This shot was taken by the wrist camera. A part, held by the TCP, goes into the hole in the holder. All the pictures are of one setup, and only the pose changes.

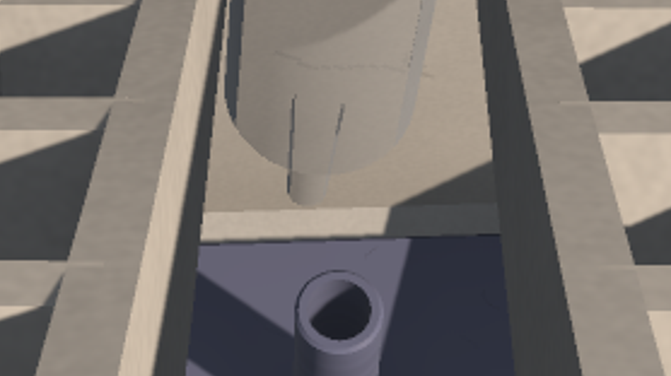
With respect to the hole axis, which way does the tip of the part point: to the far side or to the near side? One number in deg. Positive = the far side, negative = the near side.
0

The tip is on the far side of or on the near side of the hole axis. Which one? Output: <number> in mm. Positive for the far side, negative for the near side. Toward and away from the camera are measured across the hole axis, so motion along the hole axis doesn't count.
0.7

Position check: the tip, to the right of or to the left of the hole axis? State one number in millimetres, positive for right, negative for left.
-3.5

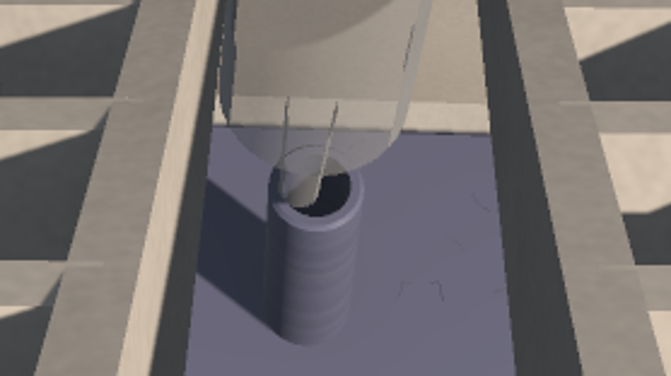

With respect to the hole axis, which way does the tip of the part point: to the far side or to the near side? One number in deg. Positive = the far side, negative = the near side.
-1

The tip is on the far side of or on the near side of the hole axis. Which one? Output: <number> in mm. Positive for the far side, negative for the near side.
-1.6

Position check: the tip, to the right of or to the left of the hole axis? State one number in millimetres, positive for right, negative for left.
-1.6

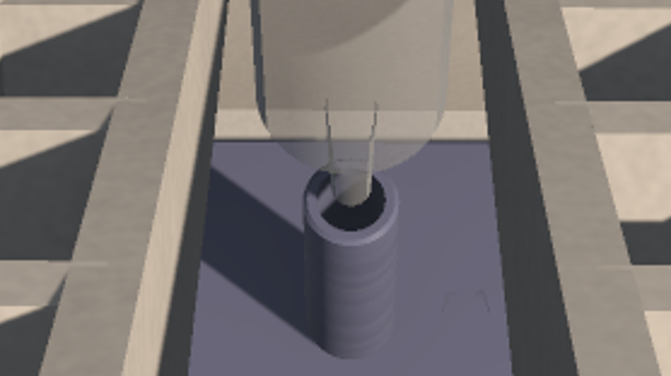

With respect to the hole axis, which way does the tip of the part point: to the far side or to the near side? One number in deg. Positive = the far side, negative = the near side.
0

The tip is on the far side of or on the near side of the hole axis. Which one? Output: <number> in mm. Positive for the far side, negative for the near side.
0.0

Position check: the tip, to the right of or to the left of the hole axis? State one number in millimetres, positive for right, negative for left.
0.0

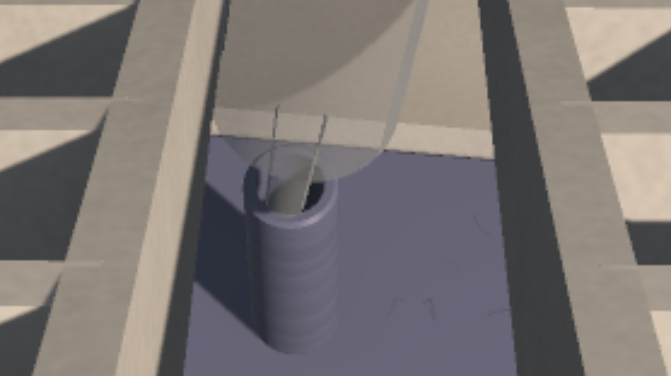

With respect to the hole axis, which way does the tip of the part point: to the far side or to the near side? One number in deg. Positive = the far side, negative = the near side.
2

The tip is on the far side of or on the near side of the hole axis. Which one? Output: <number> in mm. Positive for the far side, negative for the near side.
-3.4

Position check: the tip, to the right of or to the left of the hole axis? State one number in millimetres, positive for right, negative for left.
-0.6

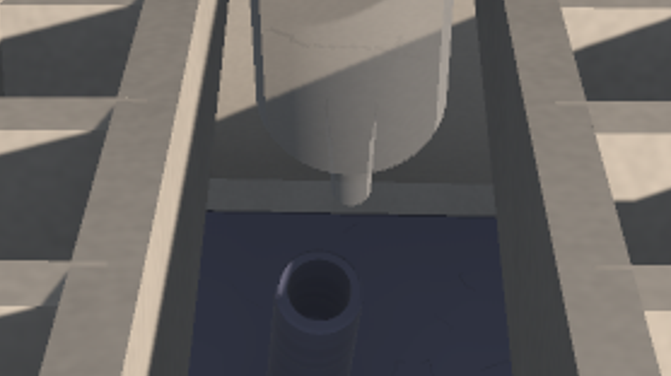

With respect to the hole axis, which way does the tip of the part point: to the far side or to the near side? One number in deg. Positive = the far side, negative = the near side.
-1

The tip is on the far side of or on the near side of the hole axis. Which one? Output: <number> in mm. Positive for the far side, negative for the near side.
0.2

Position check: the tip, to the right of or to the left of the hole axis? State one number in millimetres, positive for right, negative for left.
1.6

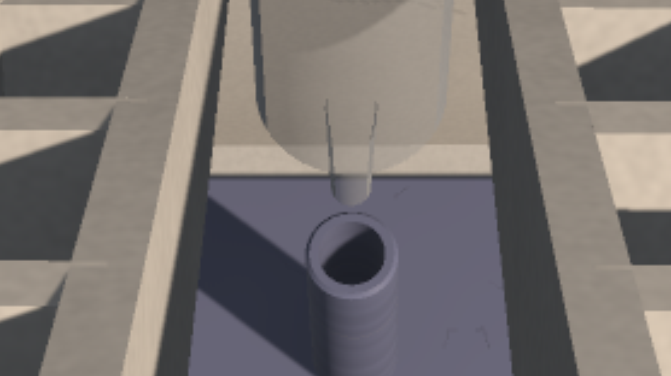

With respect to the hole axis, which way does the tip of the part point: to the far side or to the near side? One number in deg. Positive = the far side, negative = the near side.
-2

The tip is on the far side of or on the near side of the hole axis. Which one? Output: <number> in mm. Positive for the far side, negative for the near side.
1.2

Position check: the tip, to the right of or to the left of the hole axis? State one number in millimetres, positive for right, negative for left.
0.1

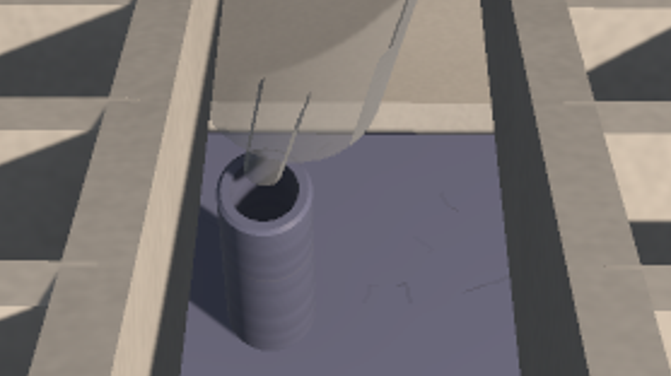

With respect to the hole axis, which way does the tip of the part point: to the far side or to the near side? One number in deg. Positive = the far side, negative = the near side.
3

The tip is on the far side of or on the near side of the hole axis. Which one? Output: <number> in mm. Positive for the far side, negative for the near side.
1.4

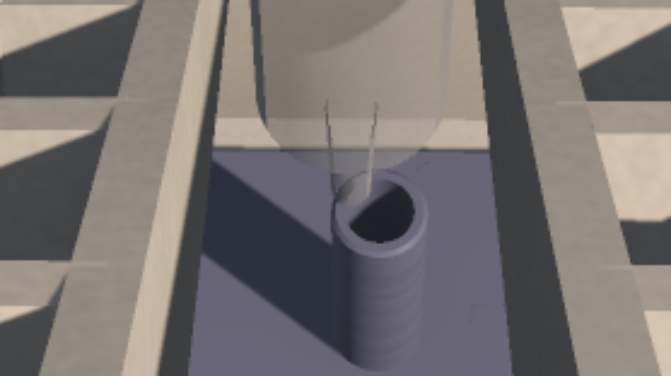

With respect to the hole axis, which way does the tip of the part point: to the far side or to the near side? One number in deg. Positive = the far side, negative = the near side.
0

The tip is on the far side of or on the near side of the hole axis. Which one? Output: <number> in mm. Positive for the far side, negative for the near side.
1.3

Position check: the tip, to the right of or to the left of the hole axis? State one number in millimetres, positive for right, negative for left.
-2.7
